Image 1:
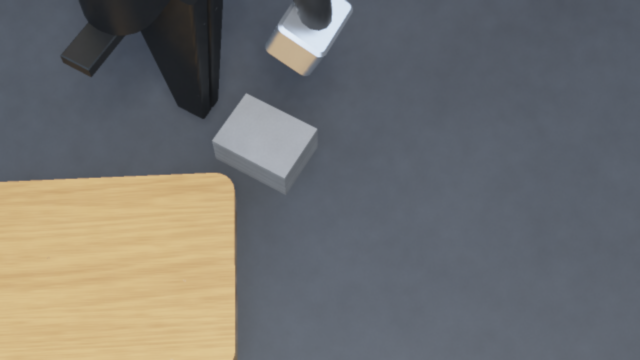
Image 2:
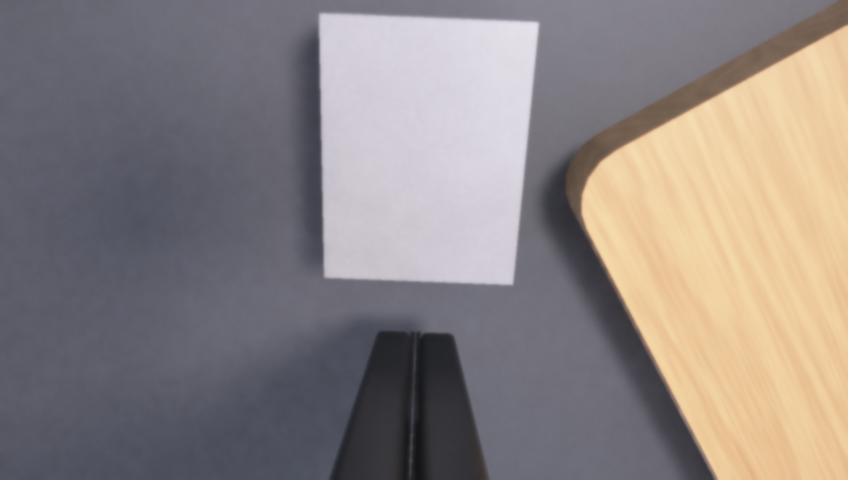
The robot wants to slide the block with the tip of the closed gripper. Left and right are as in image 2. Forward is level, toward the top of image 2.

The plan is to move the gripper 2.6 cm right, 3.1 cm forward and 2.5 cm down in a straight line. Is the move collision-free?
No
